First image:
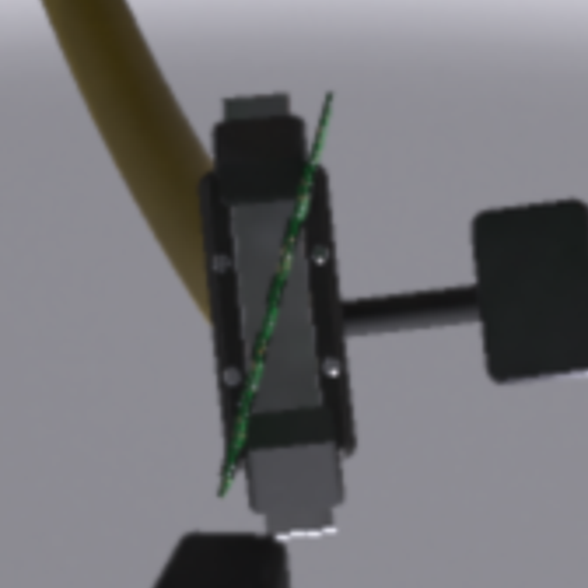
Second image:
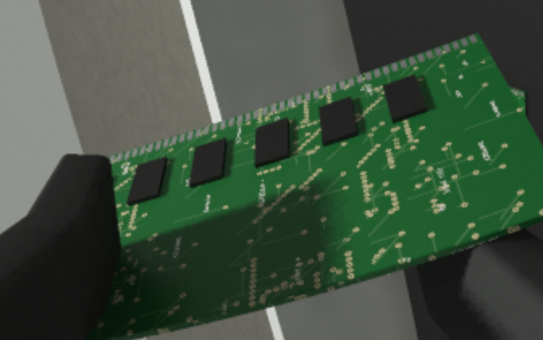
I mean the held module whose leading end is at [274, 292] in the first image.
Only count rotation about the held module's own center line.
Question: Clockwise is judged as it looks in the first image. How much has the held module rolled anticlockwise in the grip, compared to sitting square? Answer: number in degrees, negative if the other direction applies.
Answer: -21
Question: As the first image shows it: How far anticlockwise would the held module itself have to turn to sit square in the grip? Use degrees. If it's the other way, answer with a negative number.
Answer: 21
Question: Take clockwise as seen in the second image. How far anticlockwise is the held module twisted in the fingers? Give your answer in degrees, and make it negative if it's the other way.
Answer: 21
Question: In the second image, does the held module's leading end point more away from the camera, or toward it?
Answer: away
